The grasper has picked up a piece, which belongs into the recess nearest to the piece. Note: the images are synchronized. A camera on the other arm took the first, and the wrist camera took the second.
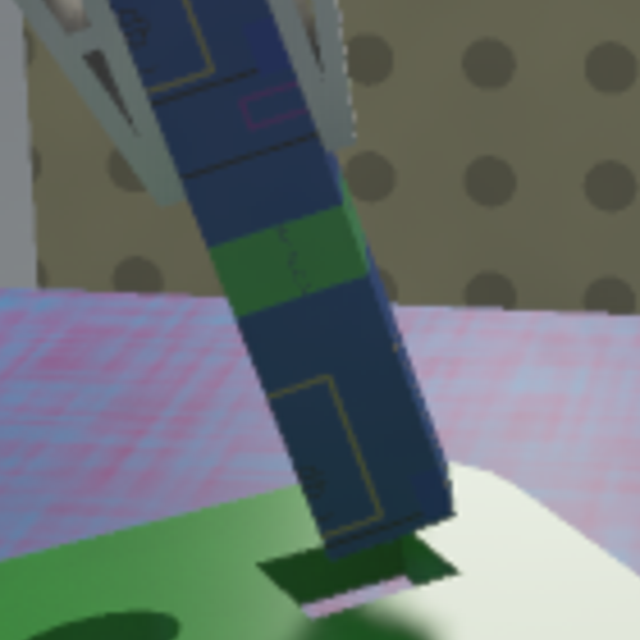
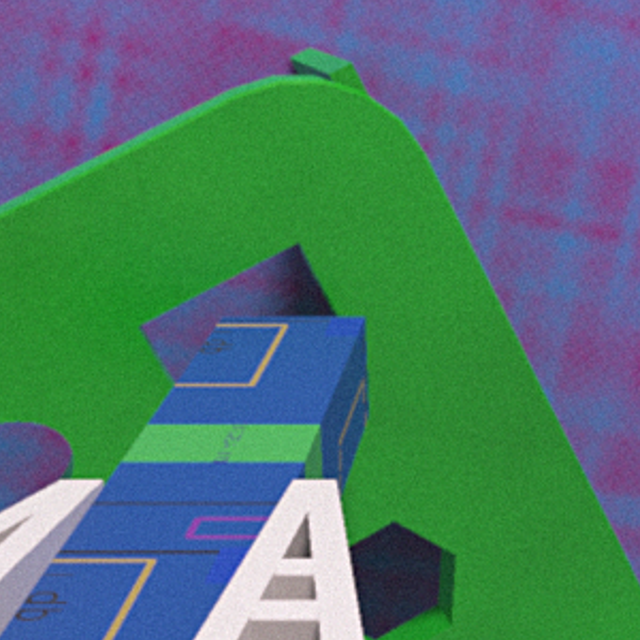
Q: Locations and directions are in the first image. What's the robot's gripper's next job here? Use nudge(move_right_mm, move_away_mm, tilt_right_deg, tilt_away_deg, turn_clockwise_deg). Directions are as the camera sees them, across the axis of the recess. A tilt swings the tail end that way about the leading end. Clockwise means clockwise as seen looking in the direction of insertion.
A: nudge(-4.0, 1.0, 17, 5, -25)
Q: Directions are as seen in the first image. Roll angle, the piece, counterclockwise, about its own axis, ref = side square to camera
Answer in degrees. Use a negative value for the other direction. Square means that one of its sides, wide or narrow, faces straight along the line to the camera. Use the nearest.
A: -7.6
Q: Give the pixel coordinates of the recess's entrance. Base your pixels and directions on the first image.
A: (359, 568)
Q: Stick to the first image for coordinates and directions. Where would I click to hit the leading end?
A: (391, 515)
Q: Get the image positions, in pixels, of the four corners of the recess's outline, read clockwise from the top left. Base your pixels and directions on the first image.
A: (254, 563), (402, 522), (464, 573), (311, 618)
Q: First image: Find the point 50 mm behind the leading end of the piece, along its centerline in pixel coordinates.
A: (252, 145)
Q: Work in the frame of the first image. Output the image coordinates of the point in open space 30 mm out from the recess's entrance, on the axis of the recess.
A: (354, 333)
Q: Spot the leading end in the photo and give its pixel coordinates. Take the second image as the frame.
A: (297, 365)
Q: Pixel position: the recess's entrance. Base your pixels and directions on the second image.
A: (252, 344)
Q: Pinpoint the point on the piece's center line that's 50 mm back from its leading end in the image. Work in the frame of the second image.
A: (196, 563)
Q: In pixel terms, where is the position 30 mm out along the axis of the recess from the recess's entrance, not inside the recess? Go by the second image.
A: (287, 411)
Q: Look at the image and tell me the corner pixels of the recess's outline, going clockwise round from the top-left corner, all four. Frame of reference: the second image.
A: (138, 326), (298, 242), (362, 361), (206, 446)
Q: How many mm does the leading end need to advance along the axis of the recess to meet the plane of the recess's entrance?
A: 7.2 mm
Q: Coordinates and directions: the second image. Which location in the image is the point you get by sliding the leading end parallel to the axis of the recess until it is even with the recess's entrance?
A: (288, 351)
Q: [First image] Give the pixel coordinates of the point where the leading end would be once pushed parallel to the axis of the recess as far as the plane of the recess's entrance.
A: (392, 570)
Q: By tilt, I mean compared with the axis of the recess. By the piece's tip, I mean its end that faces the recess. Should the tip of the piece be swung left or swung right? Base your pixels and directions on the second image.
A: It should be swung left.
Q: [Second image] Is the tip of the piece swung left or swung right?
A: It's swung right.
